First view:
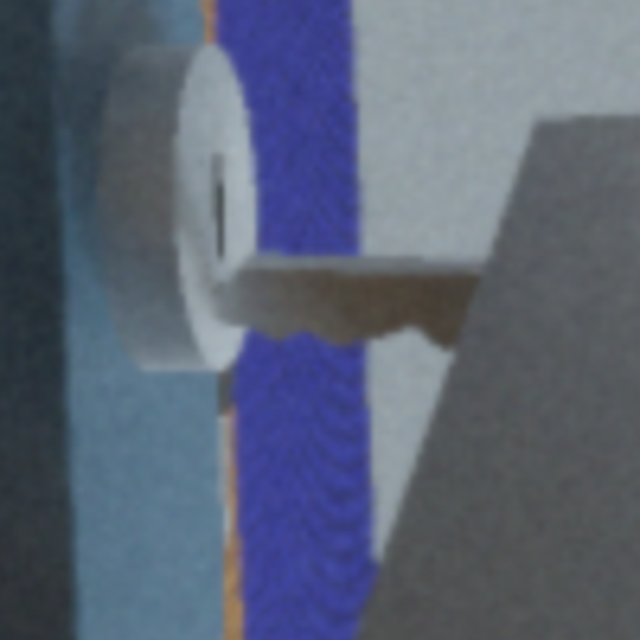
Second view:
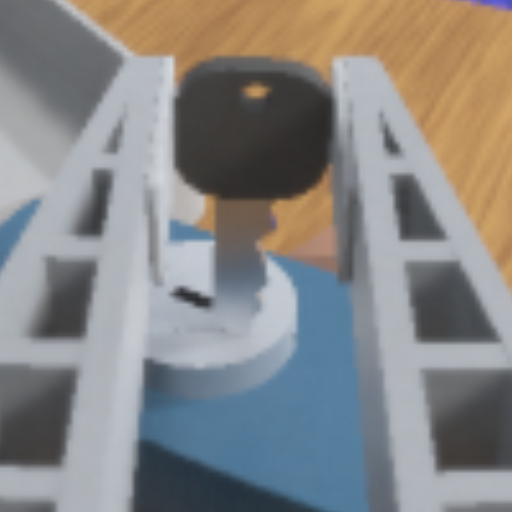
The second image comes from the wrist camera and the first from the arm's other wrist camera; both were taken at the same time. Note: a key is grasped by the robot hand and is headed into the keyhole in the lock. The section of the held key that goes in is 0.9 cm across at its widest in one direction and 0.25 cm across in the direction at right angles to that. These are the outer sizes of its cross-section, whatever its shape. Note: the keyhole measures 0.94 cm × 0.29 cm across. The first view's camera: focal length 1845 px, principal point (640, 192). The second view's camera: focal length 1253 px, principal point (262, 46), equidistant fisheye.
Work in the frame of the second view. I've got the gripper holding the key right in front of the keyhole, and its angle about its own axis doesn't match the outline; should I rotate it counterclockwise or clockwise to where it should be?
Rotate it 27.5° clockwise.
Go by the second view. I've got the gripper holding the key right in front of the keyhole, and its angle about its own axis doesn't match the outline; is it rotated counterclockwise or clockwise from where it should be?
It's rotated 27.5° counterclockwise from where it should be.
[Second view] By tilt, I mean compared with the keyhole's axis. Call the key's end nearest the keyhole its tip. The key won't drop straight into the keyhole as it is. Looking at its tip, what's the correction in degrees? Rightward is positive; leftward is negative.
+2.4°
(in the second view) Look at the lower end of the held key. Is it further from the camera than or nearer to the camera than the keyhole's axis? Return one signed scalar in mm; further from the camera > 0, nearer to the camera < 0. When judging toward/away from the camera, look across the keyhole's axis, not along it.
-6.6
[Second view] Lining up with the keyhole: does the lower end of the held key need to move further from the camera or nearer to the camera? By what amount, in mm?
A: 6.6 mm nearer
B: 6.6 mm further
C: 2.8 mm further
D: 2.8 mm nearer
B
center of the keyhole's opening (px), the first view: (218, 206)
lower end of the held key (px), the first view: (217, 302)
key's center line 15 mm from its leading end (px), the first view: (384, 306)
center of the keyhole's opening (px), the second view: (200, 300)
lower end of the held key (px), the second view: (240, 327)
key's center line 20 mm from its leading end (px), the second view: (246, 225)
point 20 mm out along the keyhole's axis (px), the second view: (197, 196)
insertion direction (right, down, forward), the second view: [-0.01, 0.87, 0.49]
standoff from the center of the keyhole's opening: 0.2 mm
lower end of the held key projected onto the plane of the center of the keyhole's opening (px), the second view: (240, 329)
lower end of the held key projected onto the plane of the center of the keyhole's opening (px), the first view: (215, 302)
